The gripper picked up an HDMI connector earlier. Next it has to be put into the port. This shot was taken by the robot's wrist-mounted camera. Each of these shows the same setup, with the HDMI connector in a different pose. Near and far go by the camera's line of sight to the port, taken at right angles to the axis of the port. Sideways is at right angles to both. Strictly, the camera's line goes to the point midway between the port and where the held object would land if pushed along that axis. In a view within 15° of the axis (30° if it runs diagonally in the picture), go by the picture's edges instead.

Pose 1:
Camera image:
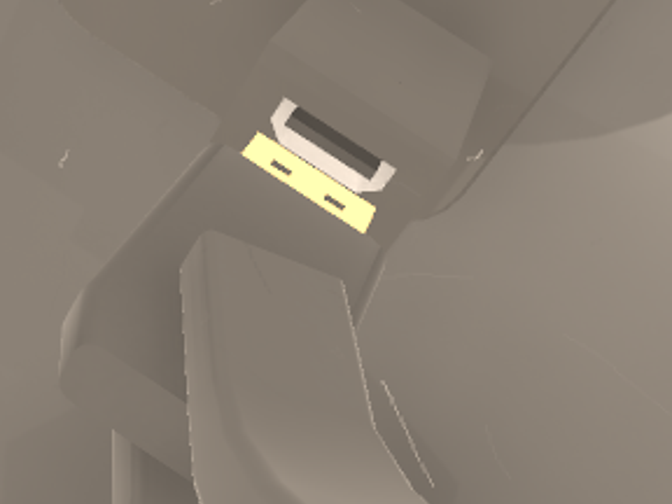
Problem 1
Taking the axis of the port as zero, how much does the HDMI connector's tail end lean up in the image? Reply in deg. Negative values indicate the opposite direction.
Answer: 0
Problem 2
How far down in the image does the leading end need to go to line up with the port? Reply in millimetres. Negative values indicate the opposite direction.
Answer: 0.0
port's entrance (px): (328, 150)

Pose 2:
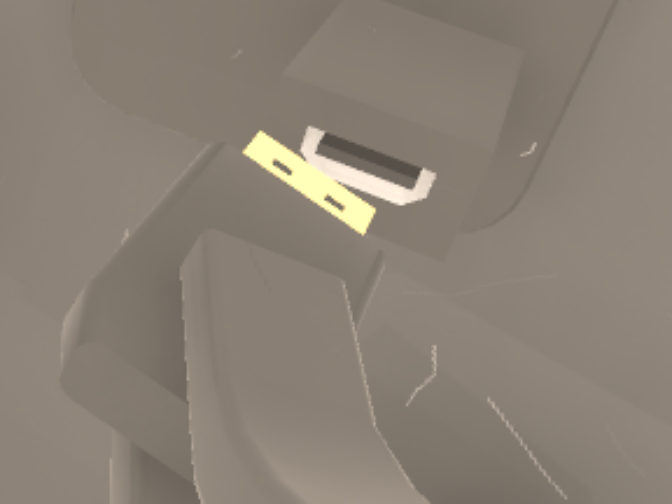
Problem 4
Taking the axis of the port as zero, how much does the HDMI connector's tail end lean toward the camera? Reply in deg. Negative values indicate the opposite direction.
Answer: 0
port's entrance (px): (364, 169)

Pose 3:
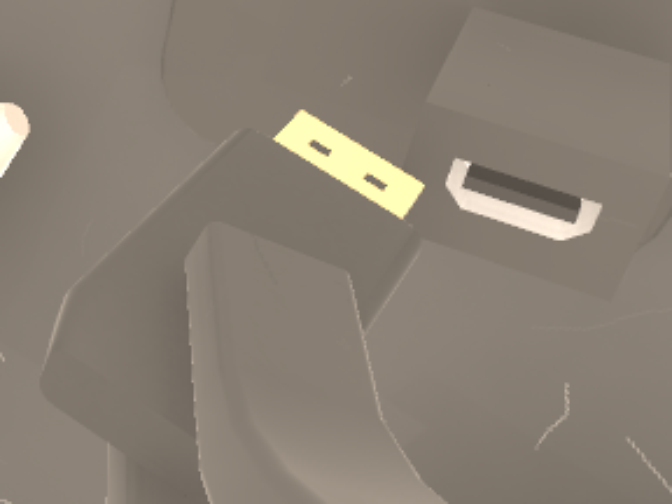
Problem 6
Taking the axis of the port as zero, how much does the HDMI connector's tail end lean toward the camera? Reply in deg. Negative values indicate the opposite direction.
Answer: -8
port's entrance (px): (518, 202)

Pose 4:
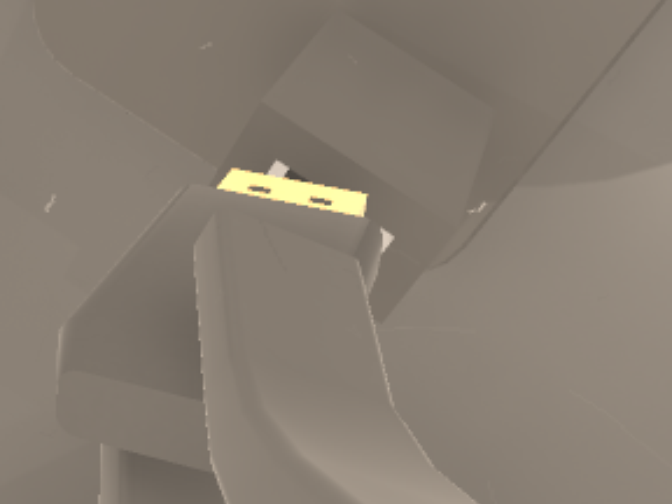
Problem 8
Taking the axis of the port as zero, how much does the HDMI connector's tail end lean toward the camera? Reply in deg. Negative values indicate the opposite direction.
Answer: 2
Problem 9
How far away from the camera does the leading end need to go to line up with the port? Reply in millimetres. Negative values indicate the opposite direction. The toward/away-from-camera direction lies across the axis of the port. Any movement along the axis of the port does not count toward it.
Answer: 0.2
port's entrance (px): (322, 215)

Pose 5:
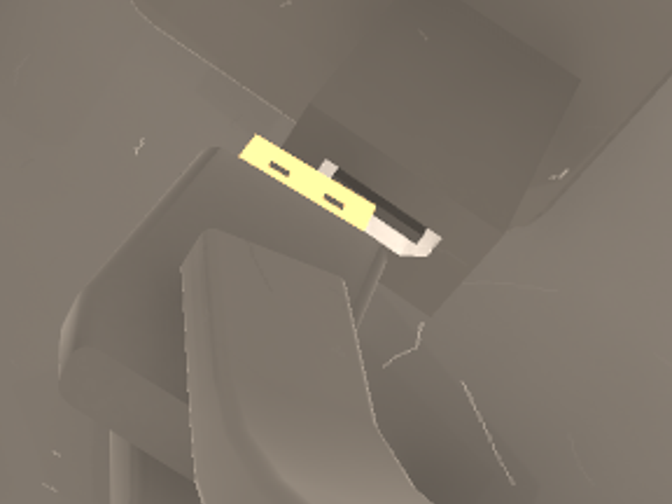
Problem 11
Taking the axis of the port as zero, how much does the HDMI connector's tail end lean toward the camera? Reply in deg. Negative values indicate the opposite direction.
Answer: 11
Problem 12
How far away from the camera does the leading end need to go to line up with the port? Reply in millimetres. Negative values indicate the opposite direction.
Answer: 0.6
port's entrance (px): (371, 213)

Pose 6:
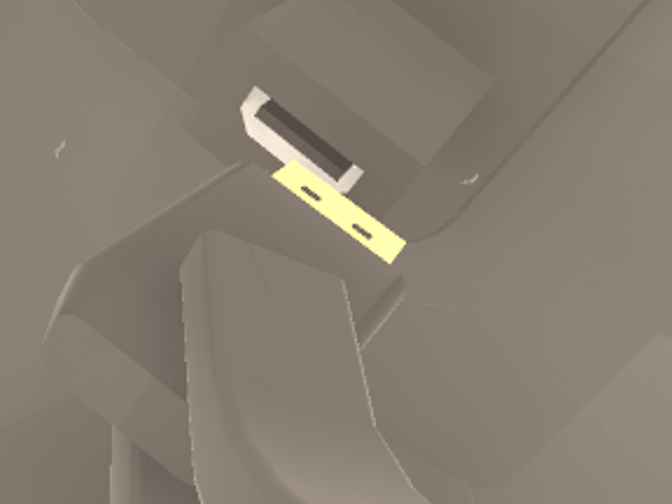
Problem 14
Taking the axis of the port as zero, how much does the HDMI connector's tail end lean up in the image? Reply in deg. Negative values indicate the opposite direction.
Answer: 2
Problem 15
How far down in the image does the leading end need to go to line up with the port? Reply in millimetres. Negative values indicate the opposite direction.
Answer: -5.4
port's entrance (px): (296, 146)

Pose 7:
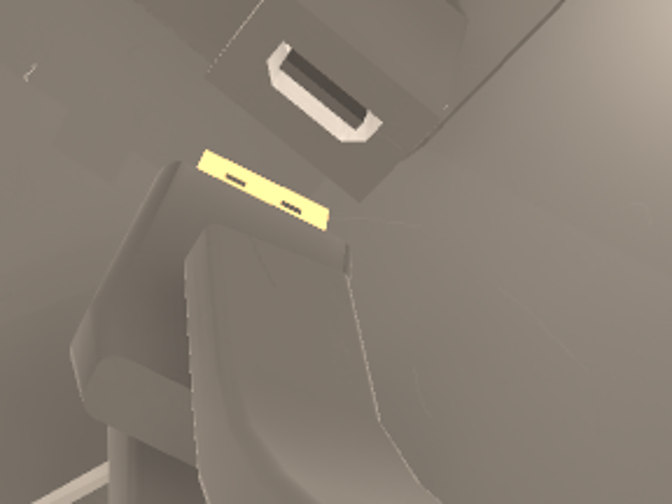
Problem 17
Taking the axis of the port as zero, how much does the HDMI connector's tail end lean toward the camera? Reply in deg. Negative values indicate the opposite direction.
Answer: 6
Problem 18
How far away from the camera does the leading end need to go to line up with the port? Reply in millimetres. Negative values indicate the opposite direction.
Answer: -5.6
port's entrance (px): (319, 97)

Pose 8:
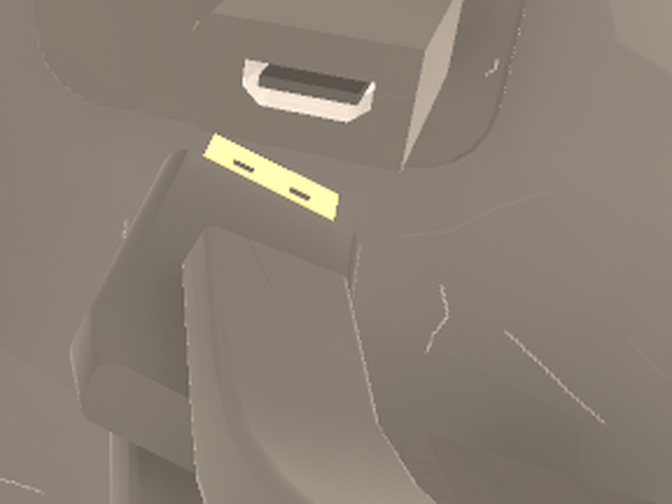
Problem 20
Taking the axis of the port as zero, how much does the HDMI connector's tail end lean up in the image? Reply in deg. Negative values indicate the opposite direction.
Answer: -1
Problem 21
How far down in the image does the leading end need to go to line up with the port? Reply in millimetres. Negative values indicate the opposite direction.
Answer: -5.3
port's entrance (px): (306, 92)
